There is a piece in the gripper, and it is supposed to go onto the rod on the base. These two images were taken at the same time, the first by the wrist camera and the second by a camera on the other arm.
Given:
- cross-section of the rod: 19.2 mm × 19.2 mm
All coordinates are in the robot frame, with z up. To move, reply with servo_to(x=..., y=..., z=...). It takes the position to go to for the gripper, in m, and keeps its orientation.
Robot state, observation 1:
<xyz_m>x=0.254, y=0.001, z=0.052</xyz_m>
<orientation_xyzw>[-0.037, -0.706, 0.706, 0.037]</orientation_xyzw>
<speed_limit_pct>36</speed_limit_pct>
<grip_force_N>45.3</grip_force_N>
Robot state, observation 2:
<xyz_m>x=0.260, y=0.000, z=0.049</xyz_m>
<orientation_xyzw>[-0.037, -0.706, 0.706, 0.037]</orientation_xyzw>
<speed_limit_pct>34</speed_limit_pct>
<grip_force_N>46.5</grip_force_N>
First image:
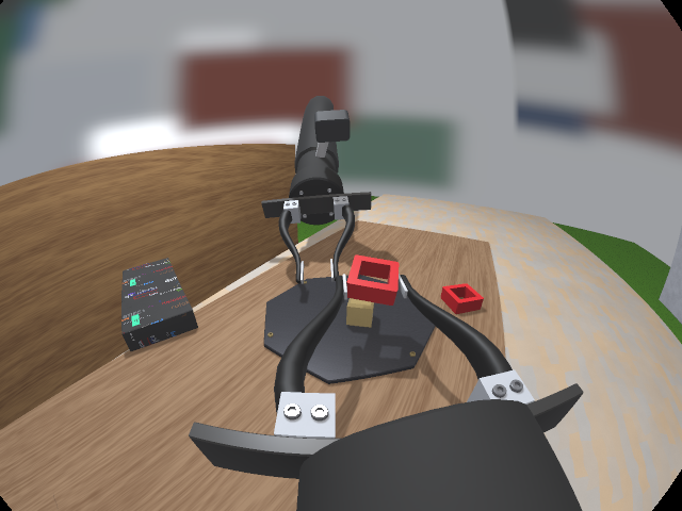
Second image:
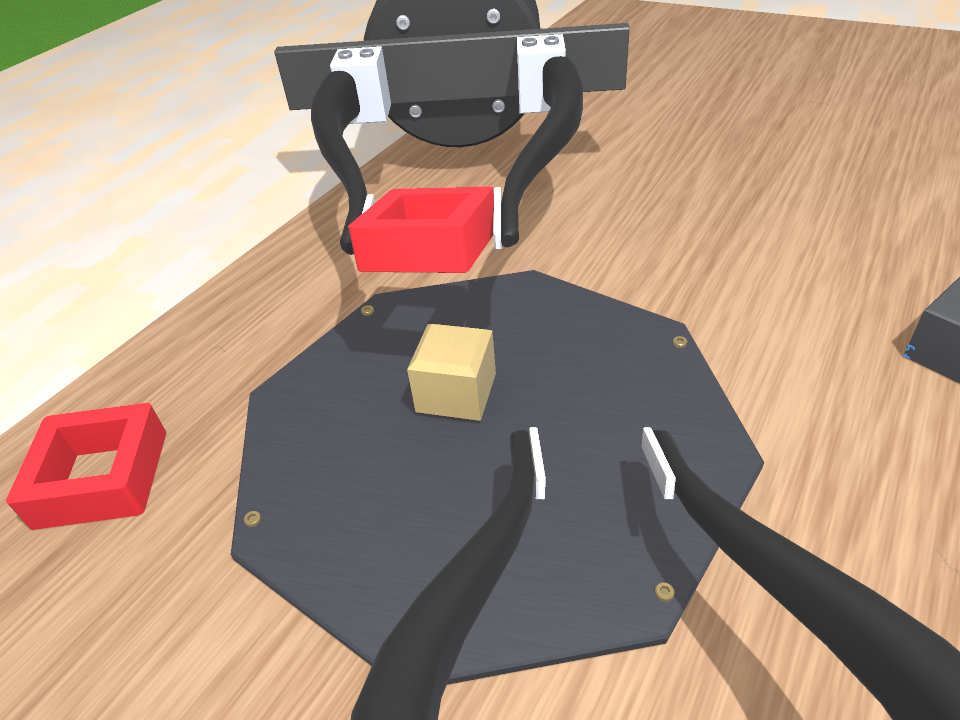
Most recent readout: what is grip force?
46.5 N
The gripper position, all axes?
x=0.260, y=0.000, z=0.049
